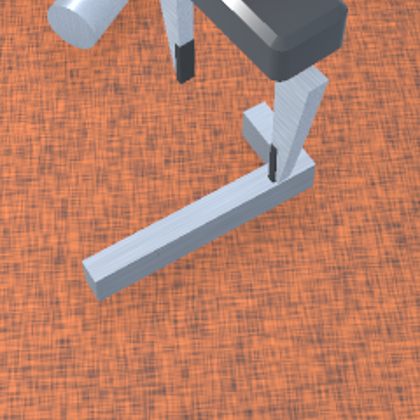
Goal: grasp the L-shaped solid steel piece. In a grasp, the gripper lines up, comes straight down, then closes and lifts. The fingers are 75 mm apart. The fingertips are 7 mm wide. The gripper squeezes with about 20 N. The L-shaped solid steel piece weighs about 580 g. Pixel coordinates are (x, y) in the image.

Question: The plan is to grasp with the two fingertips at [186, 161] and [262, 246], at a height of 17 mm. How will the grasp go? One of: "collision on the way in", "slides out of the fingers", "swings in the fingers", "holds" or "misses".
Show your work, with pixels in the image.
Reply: Way in: clear.
The fingers overlap it by 7 mm from their tips.
Width at the pads: 16 mm
Once gripped, the pads press on it about 5° from head-on.
Weight: about 580 g
Center of mass: [217, 204], 6 mm horizontally from the middle of where it's gripped
The pads can hold that.
Answer: holds
